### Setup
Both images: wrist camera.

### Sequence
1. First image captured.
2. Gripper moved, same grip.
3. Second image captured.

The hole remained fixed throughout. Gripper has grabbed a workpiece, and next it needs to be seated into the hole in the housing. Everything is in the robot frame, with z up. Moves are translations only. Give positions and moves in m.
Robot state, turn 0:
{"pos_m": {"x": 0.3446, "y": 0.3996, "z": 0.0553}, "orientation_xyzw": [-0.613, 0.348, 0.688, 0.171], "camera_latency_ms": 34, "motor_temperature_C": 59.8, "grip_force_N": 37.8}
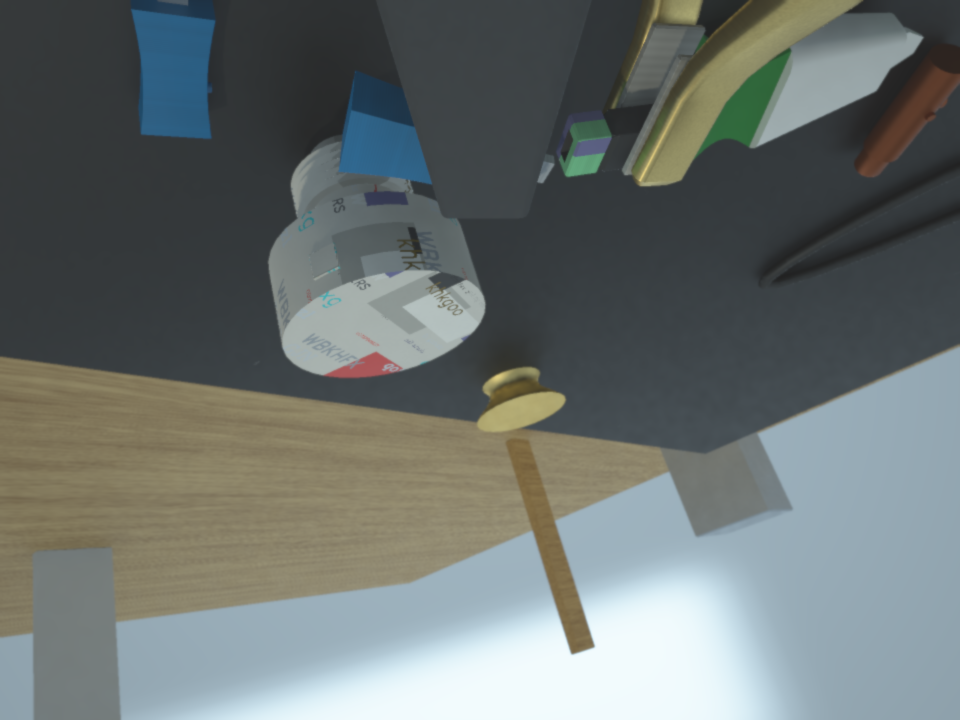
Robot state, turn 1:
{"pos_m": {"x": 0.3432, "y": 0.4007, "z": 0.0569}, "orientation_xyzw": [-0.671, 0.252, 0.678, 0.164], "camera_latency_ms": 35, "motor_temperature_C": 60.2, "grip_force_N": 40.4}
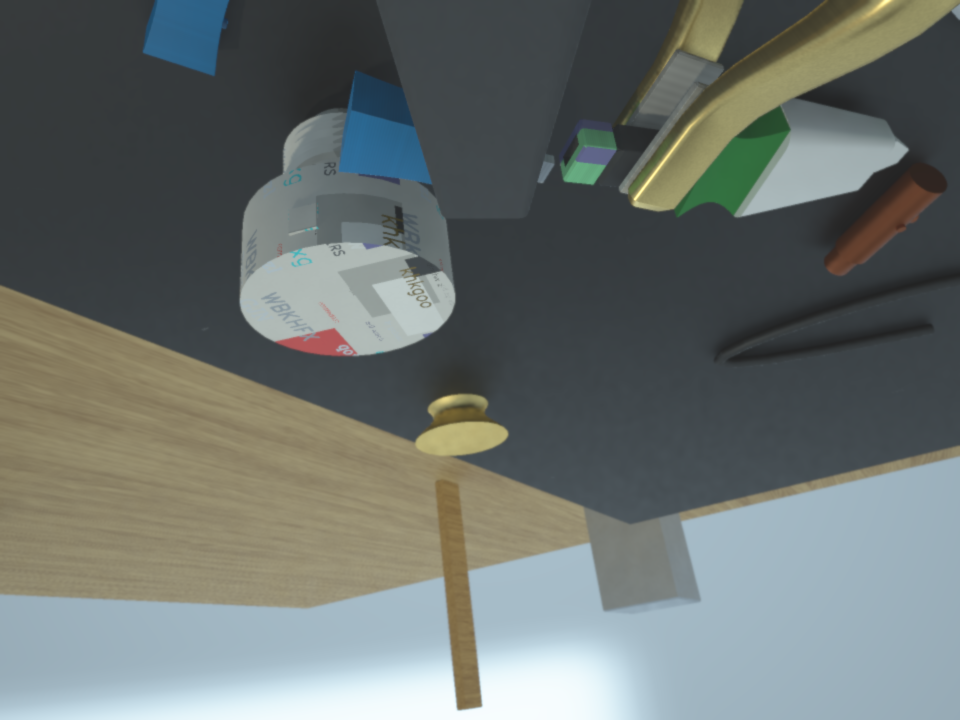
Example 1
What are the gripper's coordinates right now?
{"x": 0.3432, "y": 0.4007, "z": 0.0569}
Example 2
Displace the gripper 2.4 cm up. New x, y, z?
{"x": 0.3432, "y": 0.4007, "z": 0.0809}
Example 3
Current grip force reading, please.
40.4 N
